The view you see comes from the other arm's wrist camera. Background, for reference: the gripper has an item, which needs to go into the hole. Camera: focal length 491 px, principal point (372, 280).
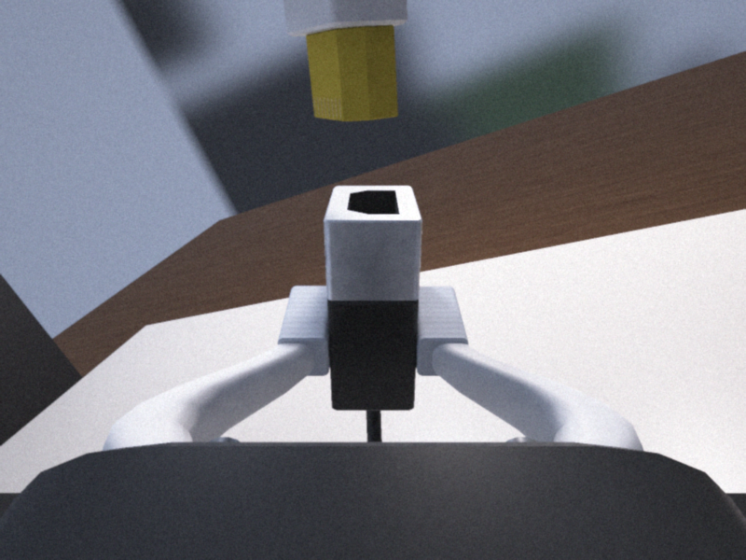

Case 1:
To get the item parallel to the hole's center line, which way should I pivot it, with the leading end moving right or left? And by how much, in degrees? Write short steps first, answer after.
Leading end at (351, 116)
10 mm back along its center line: (346, 62)
If it were straight, that would be at (350, 62)
The difference has a component of 3.5 px left
At about 5.14 px/mm, that's 3.5 / 5.14 = 0.7 mm
Its rear end leans asin(0.7 / 10) = 4° that way, so its leading end points right
Final answer: Left, 4°

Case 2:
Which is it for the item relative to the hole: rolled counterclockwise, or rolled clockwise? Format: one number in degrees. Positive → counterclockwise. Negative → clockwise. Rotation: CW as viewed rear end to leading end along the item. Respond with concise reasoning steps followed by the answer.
Across its leading end, its midline runs from (328, 119) to (372, 113)
Matched to the hole, that would run from (326, 118) to (375, 114)
So it's rolled about 29° counterclockwise
Final answer: 29

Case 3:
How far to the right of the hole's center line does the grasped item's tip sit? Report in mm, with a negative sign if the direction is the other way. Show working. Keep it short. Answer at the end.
Leading end at (351, 116), hole at (372, 201)
Gap along the axis ≈ 17.1 mm
Pushed straight in, it lands at (352, 199)
Its miss has a component of 20.5 px left
Scale that way ≈ 4.64 px/mm
Offset = 20.5 / 4.64 = 4.4 mm
Final answer: -4.4
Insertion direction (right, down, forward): [0.00, 0.92, 0.40]
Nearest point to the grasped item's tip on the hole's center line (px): (372, 117)
